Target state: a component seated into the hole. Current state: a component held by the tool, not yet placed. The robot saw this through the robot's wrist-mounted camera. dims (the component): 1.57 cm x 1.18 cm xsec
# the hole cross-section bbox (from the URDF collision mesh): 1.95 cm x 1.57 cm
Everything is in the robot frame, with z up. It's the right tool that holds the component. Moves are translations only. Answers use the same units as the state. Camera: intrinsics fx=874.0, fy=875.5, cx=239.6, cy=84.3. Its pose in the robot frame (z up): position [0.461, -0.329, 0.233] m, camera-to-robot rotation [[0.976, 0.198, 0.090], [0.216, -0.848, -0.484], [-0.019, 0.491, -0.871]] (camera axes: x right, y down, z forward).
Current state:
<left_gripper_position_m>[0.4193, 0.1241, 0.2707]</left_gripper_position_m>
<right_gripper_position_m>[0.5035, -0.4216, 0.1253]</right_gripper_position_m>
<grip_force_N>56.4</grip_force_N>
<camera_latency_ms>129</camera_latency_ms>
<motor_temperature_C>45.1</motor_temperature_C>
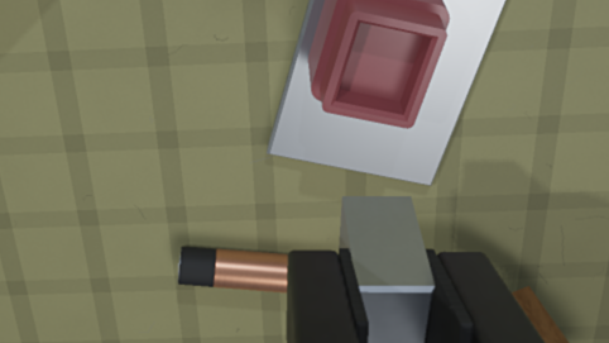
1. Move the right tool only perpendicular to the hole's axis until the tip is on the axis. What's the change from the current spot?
[0.0042, 0.0100, 0.0000]

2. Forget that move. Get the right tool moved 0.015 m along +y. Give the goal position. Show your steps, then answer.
Now at [0.5035, -0.4216, 0.1253]
Move by [0.0000, 0.0150, 0.0000]
x: 0.5035 + 0.0000 = 0.5035
y: -0.4216 + 0.0150 = -0.4066
z: 0.1253 + 0.0000 = 0.1253
Answer: [0.5035, -0.4066, 0.1253]
